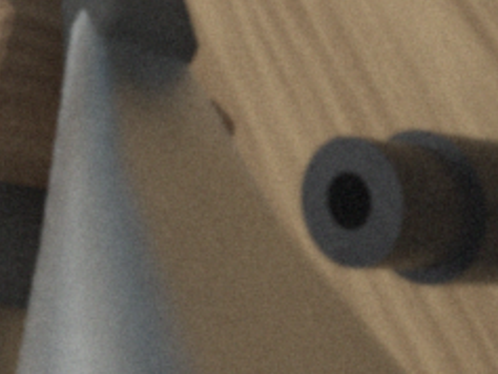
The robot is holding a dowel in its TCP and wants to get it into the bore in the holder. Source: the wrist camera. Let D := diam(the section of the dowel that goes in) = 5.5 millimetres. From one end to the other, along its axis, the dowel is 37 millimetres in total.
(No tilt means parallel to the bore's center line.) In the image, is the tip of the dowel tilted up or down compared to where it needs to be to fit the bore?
down
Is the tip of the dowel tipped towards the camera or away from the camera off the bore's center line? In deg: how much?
away, 5 degrees
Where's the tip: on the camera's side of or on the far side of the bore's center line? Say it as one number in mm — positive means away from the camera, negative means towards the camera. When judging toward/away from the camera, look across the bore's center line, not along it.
-6.8
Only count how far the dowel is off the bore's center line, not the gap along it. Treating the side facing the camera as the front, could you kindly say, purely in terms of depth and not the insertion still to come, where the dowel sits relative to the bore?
In front of it
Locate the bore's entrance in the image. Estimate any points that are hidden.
(348, 200)
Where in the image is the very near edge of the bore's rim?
(372, 203)
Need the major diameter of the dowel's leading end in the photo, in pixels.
26 px
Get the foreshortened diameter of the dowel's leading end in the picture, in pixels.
19 px
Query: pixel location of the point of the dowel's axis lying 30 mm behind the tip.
(5, 71)
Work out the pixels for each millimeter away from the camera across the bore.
6.3
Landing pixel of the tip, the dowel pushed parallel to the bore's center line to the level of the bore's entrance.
(392, 148)
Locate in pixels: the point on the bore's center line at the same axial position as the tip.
(180, 189)
